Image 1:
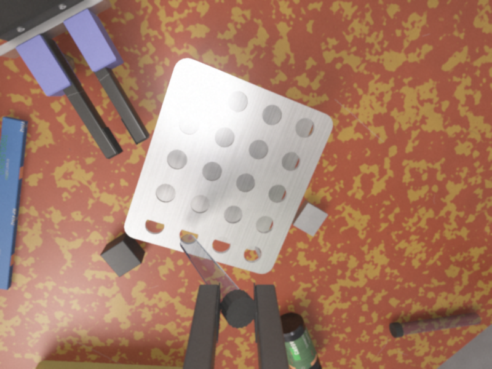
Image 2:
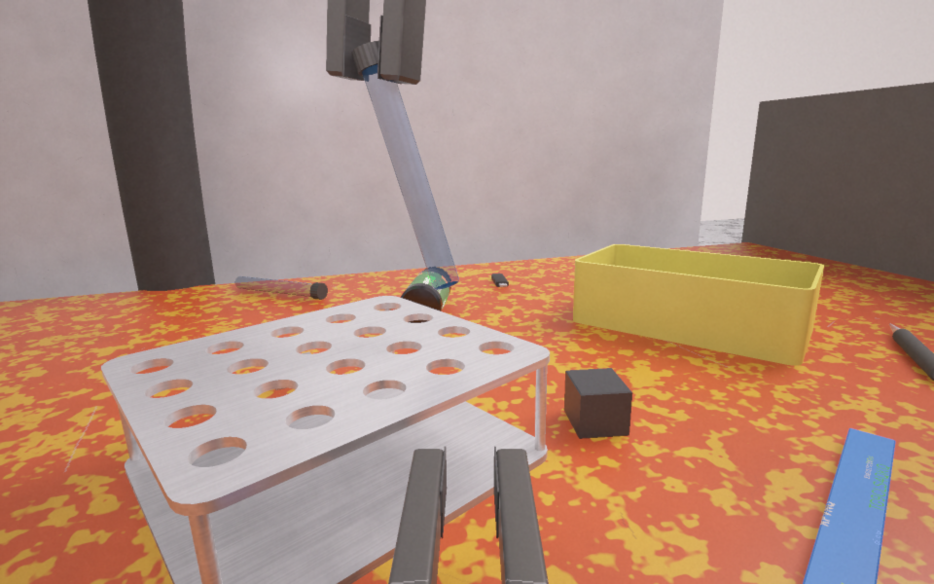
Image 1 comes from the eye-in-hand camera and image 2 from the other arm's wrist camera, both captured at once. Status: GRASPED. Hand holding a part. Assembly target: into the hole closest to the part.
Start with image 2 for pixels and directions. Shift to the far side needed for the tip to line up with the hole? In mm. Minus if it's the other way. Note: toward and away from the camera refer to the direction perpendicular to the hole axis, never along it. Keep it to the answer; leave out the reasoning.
+5.0
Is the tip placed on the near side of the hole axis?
Yes
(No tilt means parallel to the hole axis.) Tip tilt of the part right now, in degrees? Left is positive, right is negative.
-16°
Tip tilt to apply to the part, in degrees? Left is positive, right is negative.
+16°
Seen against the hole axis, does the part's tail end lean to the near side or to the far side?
Far side
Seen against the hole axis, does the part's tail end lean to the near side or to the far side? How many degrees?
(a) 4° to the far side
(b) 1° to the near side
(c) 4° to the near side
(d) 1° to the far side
a
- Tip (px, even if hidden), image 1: (187, 241)
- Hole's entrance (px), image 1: (188, 235)
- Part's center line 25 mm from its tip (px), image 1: (195, 252)
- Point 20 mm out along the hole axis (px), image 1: (188, 245)
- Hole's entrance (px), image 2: (453, 331)
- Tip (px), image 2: (446, 285)
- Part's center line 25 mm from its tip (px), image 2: (430, 235)
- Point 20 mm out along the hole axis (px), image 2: (452, 293)
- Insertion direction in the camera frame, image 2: [0.02, 0.96, 0.28]
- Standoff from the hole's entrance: 25.7 mm
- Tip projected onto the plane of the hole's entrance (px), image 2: (448, 335)
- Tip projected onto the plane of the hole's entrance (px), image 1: (188, 229)
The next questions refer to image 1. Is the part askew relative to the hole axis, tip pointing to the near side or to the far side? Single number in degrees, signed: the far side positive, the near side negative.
+6
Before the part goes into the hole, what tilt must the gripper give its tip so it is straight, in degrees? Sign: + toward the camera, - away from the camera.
+6°
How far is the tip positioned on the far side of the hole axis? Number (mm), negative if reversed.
-5.7
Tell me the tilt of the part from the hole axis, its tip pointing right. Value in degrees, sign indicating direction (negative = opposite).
-15
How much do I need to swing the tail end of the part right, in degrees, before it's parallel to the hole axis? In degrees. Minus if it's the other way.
-15
